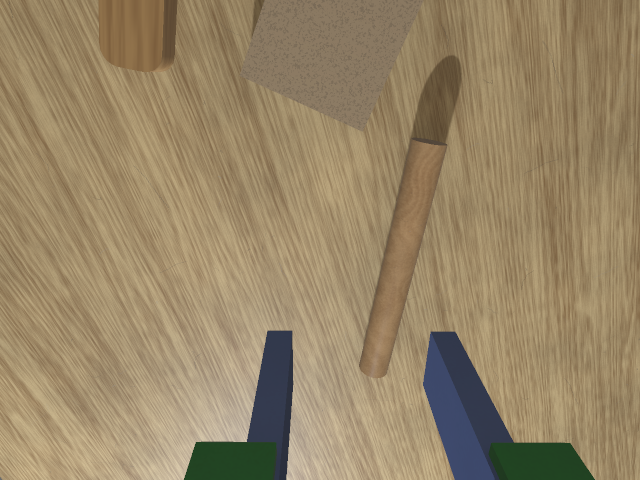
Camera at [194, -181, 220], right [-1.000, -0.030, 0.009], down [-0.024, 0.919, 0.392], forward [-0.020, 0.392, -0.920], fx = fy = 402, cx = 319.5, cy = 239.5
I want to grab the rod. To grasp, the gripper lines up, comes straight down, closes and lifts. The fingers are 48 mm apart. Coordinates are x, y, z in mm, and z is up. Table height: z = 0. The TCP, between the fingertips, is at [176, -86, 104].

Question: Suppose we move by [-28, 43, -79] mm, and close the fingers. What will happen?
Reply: The fingers miss it, and close on air.

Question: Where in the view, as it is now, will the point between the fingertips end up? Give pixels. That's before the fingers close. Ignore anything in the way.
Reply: [388, 328]

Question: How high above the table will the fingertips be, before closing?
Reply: 25 mm

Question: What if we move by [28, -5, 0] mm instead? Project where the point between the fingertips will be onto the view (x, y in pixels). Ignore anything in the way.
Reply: [281, 345]

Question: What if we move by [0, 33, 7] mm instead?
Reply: [355, 441]

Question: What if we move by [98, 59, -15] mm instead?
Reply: [126, 438]

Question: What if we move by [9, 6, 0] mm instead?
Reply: [334, 370]
